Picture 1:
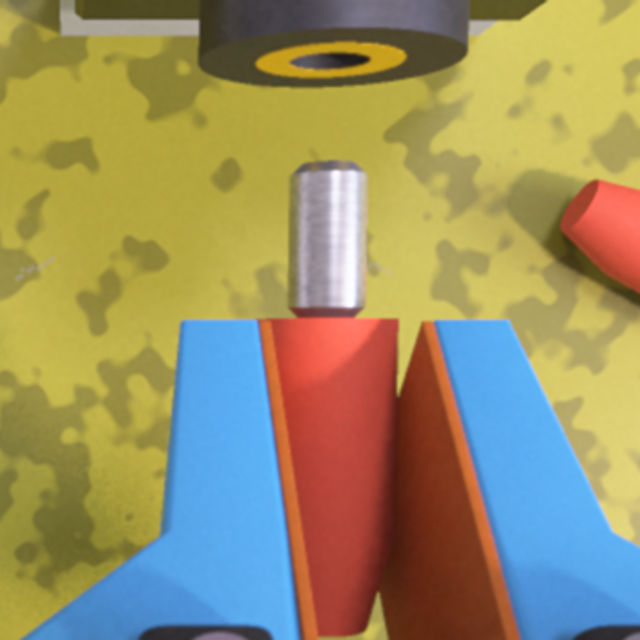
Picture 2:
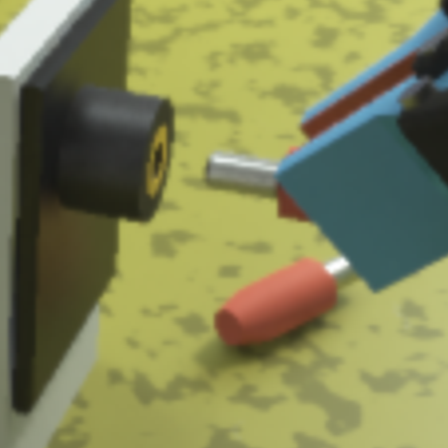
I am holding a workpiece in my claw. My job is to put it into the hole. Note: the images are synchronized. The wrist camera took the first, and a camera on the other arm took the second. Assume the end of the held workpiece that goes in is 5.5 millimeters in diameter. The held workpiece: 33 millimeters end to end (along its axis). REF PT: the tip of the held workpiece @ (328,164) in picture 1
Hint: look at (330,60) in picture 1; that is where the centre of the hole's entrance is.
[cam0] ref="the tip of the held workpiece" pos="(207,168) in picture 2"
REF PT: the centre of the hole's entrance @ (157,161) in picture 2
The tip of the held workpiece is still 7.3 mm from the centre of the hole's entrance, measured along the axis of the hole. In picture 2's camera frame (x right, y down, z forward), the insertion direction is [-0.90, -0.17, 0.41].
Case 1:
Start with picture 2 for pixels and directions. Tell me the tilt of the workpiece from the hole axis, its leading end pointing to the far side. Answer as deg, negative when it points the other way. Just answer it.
0
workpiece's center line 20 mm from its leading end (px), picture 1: (323,443)
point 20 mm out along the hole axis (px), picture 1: (324,343)
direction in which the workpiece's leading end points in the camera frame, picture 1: [0.00, -1.00, -0.08]
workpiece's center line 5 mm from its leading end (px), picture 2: (242,174)
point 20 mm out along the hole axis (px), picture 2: (297,184)
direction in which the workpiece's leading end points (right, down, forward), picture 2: [-0.90, -0.17, 0.40]
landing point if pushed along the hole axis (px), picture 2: (157,160)
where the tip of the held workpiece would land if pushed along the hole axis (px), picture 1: (330,60)
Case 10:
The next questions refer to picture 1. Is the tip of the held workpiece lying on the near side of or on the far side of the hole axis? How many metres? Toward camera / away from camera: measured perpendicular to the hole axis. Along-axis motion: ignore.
0.0001 m to the near side
